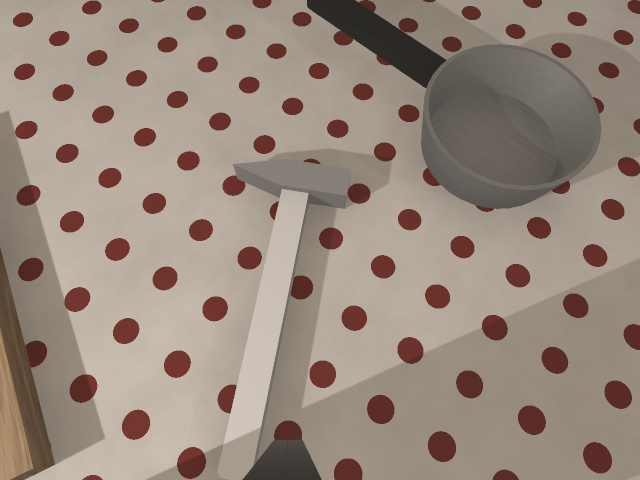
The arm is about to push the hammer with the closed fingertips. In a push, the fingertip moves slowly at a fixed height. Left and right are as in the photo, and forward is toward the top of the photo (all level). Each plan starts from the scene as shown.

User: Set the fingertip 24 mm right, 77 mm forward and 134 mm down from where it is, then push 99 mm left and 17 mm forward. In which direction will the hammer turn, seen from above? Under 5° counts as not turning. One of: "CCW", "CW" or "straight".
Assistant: CW

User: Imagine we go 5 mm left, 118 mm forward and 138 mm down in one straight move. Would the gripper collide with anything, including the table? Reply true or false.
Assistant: true

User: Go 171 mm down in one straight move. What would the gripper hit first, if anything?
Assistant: The table
